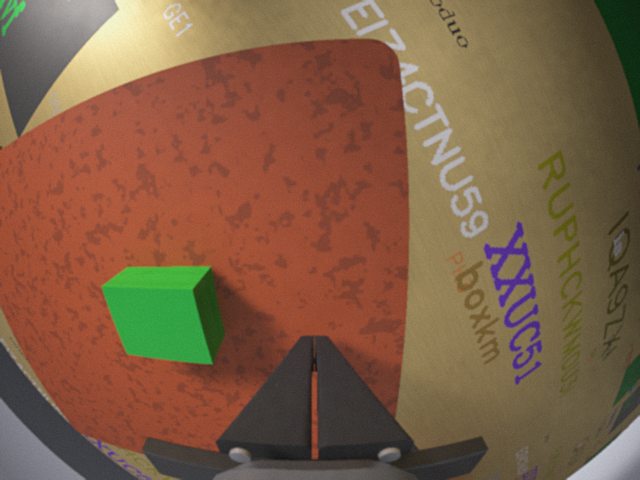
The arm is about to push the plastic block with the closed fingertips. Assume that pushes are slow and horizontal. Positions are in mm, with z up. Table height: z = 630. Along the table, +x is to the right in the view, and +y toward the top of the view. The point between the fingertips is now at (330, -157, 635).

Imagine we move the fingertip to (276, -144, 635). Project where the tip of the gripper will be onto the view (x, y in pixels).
(194, 312)

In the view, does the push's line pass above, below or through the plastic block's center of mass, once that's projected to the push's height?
Through it

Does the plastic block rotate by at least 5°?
No.

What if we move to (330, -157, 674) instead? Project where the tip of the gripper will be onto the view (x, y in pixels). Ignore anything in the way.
(314, 409)

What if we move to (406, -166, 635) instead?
(466, 344)
